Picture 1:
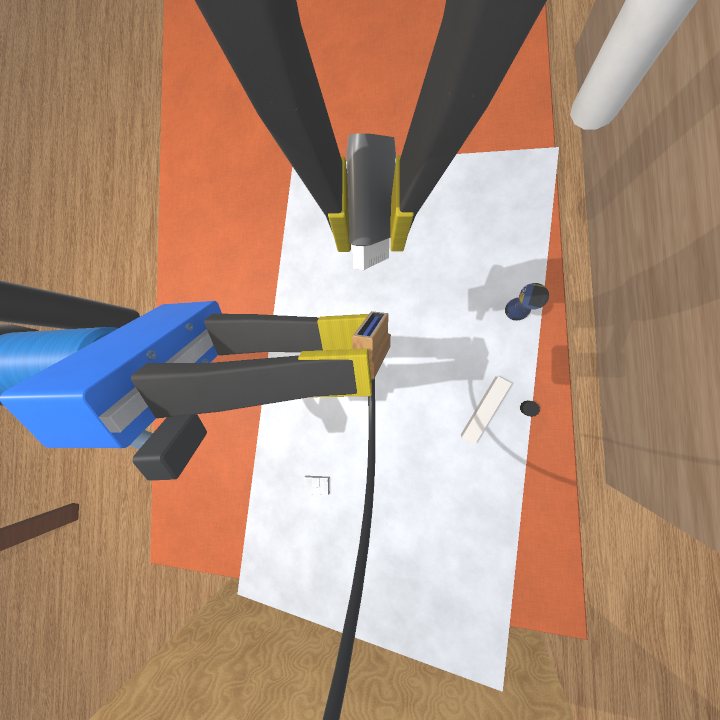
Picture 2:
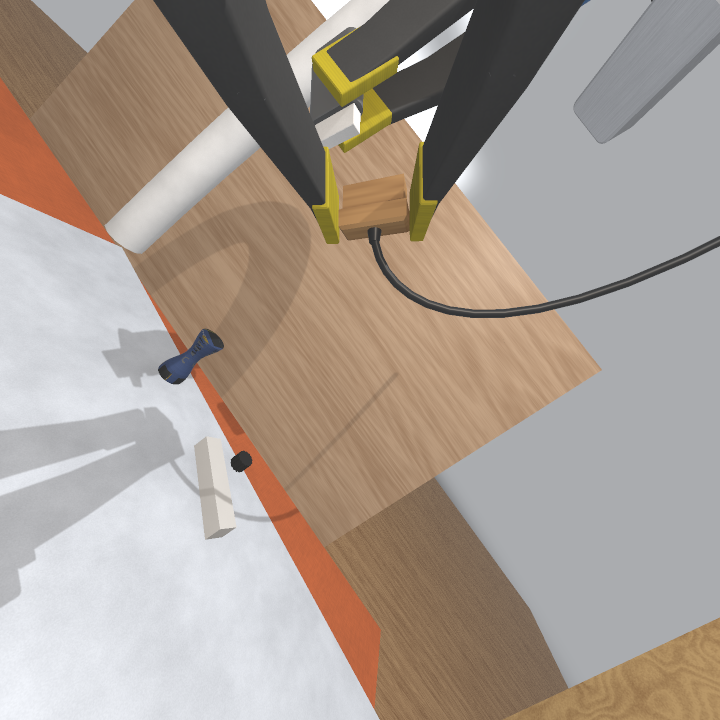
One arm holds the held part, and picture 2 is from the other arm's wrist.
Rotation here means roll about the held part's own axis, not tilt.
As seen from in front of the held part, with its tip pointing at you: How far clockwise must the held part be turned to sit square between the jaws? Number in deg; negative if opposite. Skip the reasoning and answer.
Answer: 31
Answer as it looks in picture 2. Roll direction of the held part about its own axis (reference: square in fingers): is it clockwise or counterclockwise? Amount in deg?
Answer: Counterclockwise, 31°
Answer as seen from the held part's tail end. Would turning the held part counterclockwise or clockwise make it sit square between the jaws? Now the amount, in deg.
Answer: Counterclockwise, 31°
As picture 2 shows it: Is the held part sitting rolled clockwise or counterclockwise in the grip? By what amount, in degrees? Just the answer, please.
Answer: Counterclockwise, 31°
